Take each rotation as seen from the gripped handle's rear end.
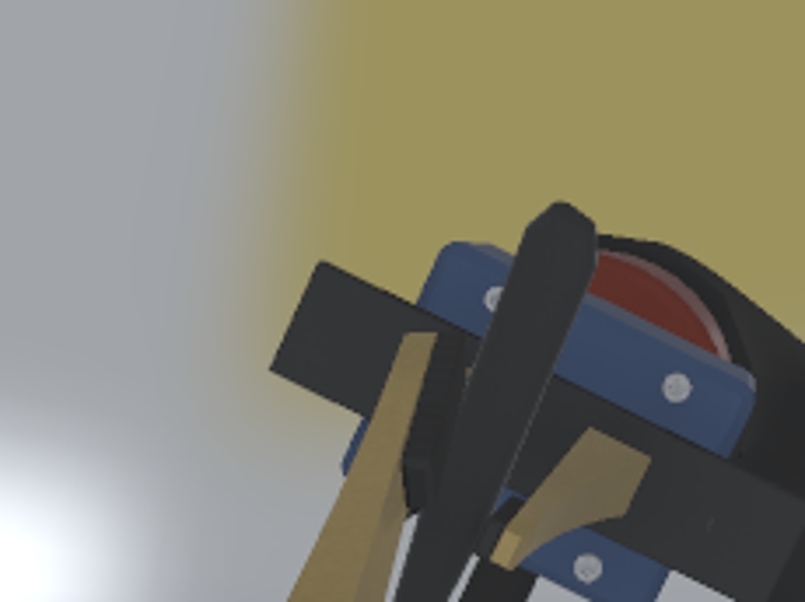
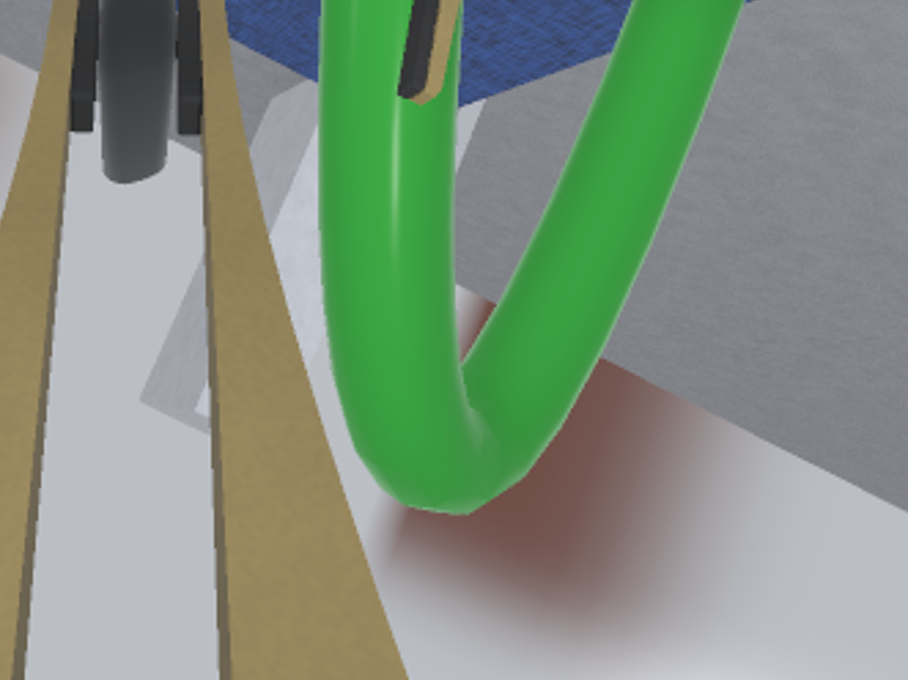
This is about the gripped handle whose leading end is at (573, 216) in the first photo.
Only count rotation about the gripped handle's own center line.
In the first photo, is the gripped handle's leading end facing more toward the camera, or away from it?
Toward
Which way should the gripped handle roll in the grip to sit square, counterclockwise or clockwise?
Clockwise
